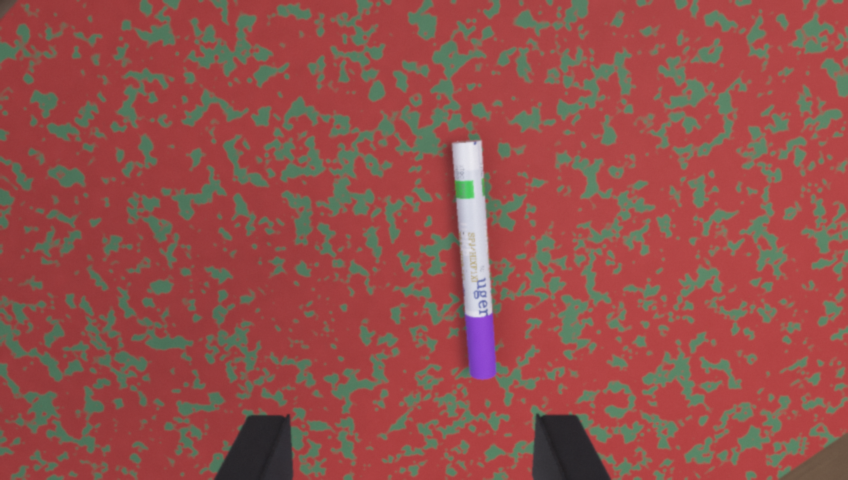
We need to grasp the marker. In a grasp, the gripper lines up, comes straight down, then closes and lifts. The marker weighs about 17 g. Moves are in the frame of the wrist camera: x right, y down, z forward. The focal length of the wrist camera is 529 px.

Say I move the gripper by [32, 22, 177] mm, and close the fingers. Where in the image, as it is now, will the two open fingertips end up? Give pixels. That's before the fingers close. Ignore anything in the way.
[416, 369] and [526, 369]

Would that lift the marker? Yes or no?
Yes

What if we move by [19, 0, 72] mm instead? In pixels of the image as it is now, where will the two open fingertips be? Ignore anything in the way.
[381, 378] and [544, 378]

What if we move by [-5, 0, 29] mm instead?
[297, 411] and [500, 411]
